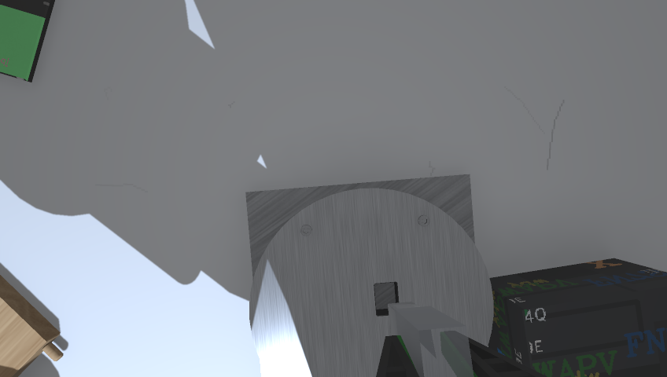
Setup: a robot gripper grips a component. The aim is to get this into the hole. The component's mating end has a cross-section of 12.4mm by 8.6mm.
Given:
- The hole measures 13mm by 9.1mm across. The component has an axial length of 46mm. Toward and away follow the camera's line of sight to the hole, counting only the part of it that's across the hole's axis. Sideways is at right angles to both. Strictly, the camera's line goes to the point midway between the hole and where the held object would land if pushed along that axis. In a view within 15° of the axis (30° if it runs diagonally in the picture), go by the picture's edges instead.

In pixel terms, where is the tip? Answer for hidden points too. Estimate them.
(401, 321)

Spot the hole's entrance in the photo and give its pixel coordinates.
(386, 299)

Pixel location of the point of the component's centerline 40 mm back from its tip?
(439, 358)

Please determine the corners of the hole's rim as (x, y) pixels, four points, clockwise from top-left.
(374, 284), (396, 282), (399, 313), (376, 315)

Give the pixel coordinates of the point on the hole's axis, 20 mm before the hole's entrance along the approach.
(396, 318)

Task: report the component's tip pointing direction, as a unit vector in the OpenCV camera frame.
[-0.01, 0.18, 0.98]

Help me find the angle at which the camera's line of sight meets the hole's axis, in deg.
21 degrees

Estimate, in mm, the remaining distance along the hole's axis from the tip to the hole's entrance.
22 mm

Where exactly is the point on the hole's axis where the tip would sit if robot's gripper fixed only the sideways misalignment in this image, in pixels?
(397, 321)

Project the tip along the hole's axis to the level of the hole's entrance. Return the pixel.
(390, 299)

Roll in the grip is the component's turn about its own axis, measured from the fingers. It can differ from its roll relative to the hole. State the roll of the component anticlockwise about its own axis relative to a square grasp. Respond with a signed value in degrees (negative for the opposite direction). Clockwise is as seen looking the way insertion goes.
0

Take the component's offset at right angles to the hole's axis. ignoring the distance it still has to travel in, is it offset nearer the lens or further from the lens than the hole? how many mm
further from the lens, 1 mm

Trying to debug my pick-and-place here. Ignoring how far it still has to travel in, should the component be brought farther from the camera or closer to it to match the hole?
Closer

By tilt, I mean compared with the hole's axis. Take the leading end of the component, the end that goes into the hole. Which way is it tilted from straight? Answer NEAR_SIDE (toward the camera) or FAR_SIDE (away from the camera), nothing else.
FAR_SIDE

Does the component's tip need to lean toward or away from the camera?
It needs to lean toward the camera.

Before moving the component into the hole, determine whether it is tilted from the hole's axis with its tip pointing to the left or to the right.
left

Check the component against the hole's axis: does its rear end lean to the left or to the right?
right

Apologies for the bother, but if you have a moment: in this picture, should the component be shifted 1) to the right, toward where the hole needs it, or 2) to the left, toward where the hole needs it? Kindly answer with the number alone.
2

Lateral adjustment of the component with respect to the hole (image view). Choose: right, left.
Left

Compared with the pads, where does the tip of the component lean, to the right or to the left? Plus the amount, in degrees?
left, 1 degree
